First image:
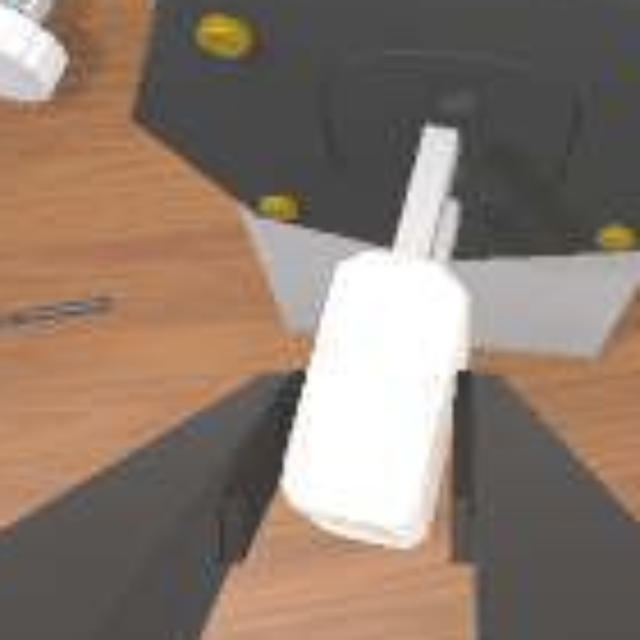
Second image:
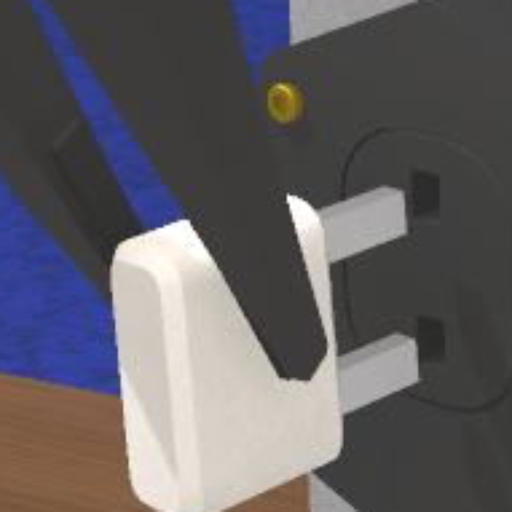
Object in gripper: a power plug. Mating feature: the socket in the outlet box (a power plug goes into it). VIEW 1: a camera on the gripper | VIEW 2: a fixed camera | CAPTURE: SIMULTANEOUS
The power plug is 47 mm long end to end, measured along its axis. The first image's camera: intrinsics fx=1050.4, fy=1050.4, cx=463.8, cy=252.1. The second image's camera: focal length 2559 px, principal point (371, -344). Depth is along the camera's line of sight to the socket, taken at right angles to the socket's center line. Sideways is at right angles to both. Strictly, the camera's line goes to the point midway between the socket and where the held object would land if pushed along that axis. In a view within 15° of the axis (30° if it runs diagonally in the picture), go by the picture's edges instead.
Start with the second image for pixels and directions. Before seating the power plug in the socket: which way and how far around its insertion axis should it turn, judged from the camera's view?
clockwise 2°

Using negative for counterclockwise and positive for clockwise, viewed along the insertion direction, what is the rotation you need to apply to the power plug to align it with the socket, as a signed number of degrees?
+2°

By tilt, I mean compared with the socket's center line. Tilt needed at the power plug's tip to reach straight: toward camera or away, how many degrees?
Away, 8°

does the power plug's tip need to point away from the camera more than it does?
yes

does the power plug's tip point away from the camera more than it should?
no

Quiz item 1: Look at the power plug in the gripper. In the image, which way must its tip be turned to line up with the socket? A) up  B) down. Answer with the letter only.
A

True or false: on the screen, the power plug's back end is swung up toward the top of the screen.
True
